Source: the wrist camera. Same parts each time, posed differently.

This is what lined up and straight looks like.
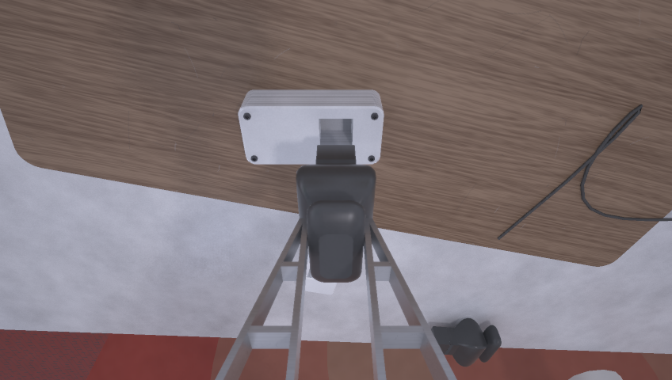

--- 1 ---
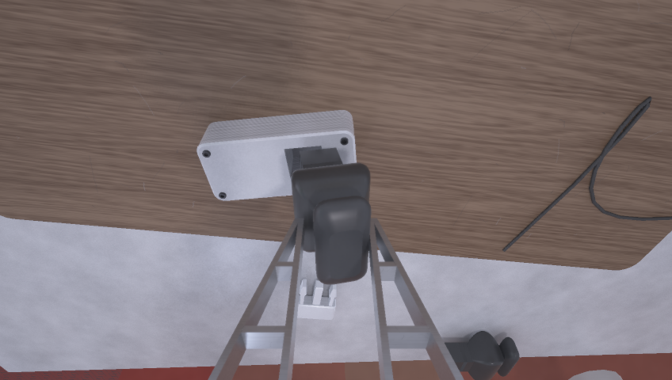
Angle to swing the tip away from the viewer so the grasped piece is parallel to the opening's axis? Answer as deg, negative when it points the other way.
-4

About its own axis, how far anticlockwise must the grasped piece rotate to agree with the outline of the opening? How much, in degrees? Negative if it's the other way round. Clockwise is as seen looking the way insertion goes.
5

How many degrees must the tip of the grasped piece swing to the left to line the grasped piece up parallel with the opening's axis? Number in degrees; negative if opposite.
-10

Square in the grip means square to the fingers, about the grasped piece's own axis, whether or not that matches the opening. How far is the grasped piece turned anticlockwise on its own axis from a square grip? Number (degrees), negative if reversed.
0

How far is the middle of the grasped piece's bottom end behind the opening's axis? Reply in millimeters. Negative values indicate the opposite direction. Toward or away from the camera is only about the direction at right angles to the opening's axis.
-1

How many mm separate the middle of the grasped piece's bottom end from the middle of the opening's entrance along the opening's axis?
2 mm

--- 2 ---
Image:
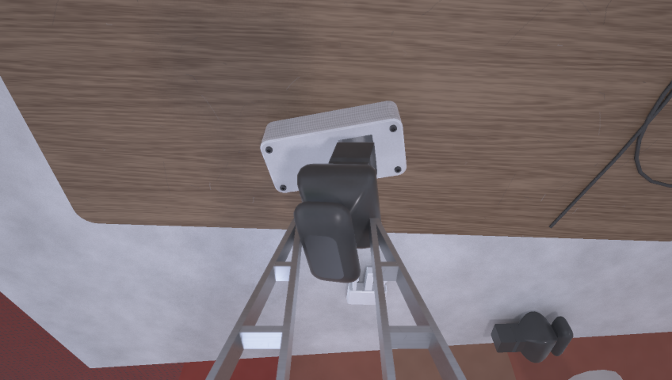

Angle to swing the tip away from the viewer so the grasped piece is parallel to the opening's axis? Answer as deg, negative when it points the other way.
2

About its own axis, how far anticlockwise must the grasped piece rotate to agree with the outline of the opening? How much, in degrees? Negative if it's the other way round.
3

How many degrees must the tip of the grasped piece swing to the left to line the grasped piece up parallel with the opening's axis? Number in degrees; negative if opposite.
14

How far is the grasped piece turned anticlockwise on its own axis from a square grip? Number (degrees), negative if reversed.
9

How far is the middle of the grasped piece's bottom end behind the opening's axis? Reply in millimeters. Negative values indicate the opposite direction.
-11

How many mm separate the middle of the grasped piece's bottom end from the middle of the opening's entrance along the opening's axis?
21 mm

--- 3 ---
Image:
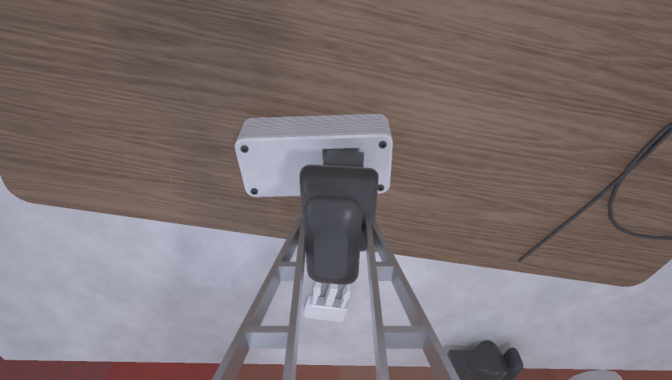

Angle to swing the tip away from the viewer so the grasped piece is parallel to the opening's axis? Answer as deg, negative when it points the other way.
-5

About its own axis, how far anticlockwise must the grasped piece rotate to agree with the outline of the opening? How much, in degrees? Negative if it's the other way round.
2

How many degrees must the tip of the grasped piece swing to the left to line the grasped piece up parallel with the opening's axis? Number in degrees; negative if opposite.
6

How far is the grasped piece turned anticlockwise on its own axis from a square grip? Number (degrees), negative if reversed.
0

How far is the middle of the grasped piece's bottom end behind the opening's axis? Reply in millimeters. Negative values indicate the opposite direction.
0

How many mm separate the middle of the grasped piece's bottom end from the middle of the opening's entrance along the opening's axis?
3 mm

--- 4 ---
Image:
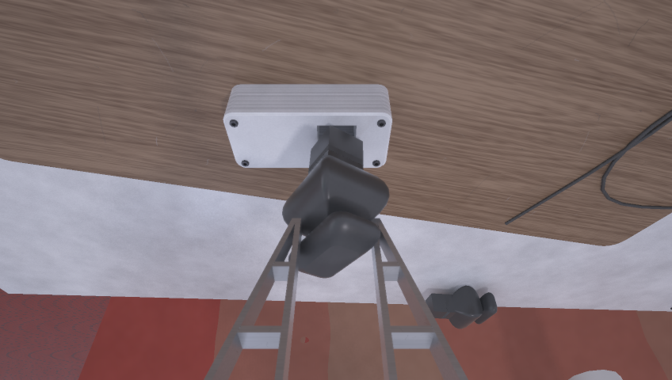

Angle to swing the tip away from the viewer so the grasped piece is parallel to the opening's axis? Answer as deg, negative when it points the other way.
-1

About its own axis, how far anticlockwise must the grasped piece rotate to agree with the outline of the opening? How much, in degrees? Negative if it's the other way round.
32

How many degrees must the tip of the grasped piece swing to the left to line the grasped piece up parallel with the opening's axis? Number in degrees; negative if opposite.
2

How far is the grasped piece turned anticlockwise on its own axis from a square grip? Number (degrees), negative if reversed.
-32

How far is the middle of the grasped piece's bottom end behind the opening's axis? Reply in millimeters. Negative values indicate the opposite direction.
0

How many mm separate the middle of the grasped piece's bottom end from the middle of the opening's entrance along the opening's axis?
3 mm

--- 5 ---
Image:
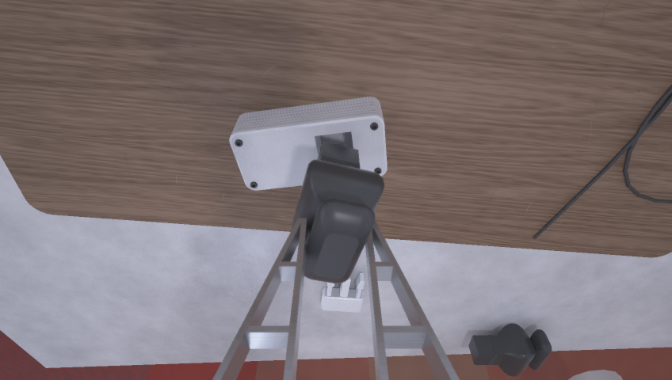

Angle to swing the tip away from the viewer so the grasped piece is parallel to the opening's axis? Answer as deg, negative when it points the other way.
0

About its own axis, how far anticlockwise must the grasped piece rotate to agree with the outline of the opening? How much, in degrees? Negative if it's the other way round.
23

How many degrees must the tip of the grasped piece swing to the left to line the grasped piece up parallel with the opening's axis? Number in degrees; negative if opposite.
0

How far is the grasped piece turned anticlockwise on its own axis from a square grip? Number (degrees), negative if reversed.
-15

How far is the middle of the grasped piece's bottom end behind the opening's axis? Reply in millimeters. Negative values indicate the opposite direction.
2

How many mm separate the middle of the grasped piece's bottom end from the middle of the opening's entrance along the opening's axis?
7 mm

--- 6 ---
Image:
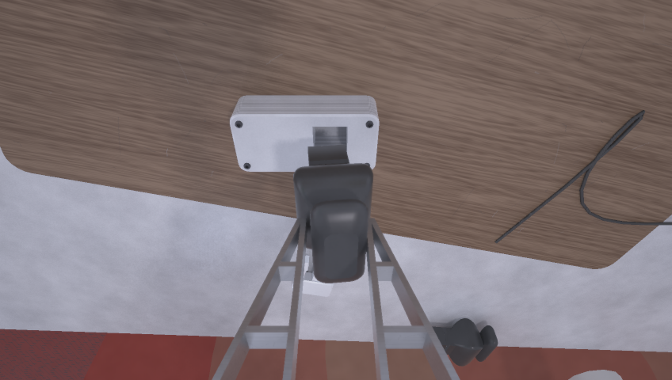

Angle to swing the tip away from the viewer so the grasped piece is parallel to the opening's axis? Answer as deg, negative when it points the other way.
-2

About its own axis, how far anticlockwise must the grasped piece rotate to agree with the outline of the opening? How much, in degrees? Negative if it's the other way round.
0

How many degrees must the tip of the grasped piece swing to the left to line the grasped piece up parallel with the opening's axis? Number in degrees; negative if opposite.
-6

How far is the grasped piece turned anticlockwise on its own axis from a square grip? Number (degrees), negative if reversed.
0

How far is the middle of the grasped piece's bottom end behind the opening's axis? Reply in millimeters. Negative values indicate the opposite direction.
-1

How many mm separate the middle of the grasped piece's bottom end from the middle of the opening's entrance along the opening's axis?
20 mm

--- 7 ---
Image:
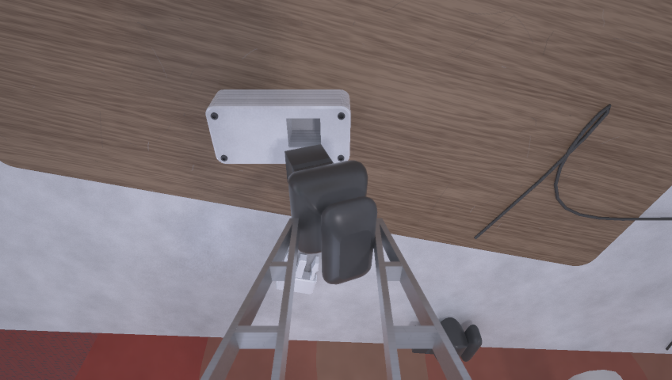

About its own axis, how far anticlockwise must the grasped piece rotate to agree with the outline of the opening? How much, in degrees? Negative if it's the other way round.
1

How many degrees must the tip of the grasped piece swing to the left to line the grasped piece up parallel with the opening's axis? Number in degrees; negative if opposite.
-21

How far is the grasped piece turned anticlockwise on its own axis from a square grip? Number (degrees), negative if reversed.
-1

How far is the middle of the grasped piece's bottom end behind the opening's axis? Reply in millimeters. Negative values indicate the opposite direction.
-1

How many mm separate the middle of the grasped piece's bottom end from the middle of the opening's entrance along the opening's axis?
32 mm
